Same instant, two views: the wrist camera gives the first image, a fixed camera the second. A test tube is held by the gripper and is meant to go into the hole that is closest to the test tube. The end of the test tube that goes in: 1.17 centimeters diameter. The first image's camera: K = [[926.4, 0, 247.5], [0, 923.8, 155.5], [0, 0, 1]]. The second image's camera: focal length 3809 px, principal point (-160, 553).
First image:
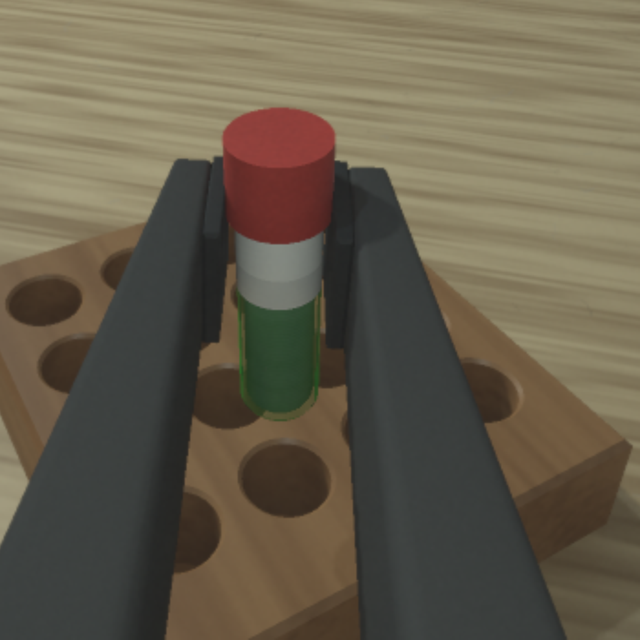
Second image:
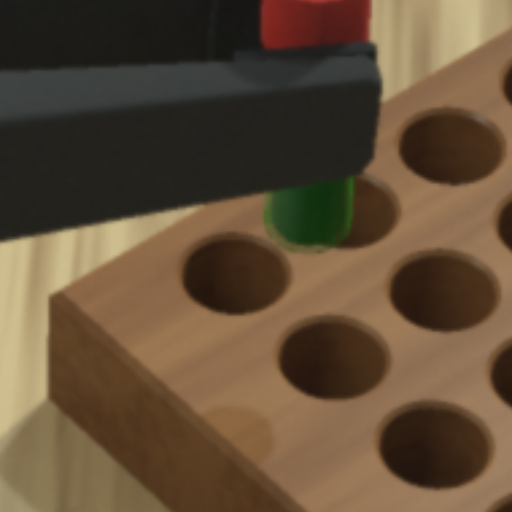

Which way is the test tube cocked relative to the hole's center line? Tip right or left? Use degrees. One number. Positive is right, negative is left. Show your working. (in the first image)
Tip at (279, 393)
30 mm back along its center line: (279, 238)
If it were straight, that would be at (286, 234)
The difference has a component of 6.8 px left
At about 7.48 px/mm, that's 6.8 / 7.48 = 0.9 mm
Its back end leans asin(0.9 / 30) = 2° that way, so its tip points right
So: 2
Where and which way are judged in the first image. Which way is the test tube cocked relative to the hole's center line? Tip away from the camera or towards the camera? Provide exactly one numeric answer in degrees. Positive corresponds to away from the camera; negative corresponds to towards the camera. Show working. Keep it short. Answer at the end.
If it were straight, the test tube would be seen about 44° from end-on
It's seen about 42° from end-on
Its back end leans 44 - 42 = 2° towards the camera, so its tip points away from the camera
So: 2
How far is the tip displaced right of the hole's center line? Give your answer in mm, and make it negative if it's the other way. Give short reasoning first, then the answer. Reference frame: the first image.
Tip at (279, 393), hole at (286, 476)
Gap along the axis ≈ 24.6 mm
Pushed straight in, it lands at (274, 500)
Its miss has a component of 10.6 px left
Scale that way ≈ 5.98 px/mm
Offset = 10.6 / 5.98 = 1.8 mm
So: -1.8
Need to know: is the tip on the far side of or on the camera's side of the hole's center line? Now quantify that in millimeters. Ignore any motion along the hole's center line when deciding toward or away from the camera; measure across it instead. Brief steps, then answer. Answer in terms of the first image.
The first image: tip at (279, 393), hole at (286, 476)
The second image: tip at (307, 227), hole at (332, 357)
Let g be the gap along the axis, d the offset away from the first image's camera, and s the offset to the right in the first image
s ≈ -1.8 mm
In the first image it looks 11.7 mm out along the axis: 0.63 g + 0.77 d + 0.01 s = 11.7
In the second image it looks -5.2 mm across the axis (right is positive): 0.97 d + 0.23 s = -5.2
Solving: g = 24.6 mm, d = -4.9 mm
So: 4.9 mm to the camera's side
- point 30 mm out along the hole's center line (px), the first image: (293, 345)
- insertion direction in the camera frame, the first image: [-0.01, 0.85, 0.53]
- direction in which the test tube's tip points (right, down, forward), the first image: [0.02, 0.84, 0.55]
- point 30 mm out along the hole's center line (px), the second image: (348, 206)
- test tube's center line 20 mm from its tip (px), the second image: (312, 118)
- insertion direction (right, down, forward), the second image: [0.03, 0.64, 0.77]
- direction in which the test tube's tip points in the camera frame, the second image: [0.06, 0.66, 0.75]
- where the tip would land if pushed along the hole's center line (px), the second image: (295, 350)
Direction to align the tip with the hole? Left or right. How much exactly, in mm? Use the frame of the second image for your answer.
5.2 mm right
